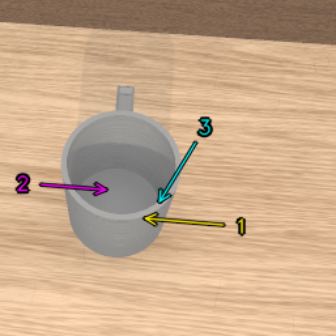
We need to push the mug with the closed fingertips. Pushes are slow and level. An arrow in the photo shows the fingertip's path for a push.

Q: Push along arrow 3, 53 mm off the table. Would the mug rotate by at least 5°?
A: Yes.
